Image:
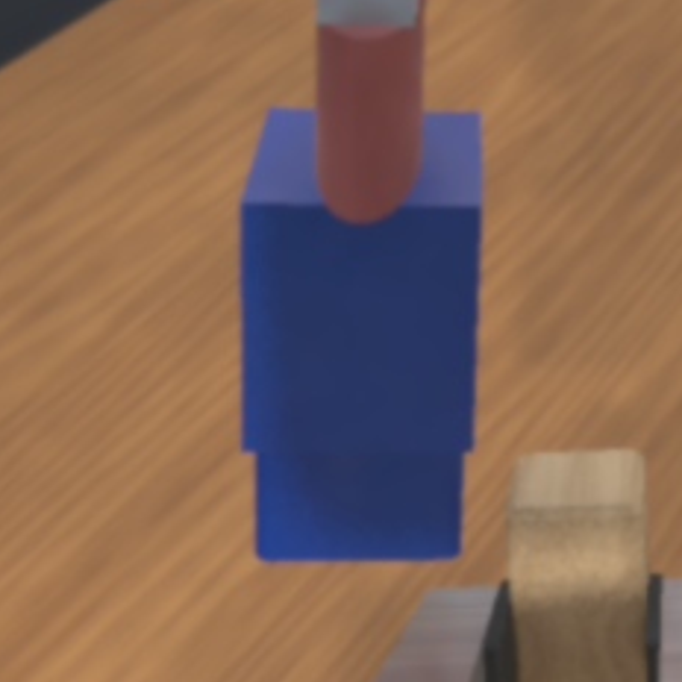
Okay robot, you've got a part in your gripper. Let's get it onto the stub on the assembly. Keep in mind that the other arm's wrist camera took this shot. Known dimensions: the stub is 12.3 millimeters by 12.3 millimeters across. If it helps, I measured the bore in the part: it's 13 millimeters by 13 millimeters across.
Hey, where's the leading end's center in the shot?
[363, 505]
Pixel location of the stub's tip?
[575, 477]
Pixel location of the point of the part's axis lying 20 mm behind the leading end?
[366, 299]
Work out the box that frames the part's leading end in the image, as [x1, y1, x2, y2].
[252, 452, 461, 564]
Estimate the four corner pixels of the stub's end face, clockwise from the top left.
[522, 453], [634, 449], [632, 503], [513, 508]
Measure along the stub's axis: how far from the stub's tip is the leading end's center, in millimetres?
1.7 mm
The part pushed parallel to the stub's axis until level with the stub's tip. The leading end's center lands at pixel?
[365, 523]
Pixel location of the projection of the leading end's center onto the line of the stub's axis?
[574, 460]
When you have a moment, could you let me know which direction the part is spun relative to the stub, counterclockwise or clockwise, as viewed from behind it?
Counterclockwise
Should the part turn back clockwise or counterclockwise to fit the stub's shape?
clockwise
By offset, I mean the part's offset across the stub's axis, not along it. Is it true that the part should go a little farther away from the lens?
Yes
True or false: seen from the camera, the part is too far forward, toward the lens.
True
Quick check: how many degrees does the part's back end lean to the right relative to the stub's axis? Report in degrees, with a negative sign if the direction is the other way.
5
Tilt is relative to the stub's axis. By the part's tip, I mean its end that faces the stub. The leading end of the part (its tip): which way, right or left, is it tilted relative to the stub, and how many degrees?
Left, 5°
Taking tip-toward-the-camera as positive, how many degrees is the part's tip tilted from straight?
-6 degrees
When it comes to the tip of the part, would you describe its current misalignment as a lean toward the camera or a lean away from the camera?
Away
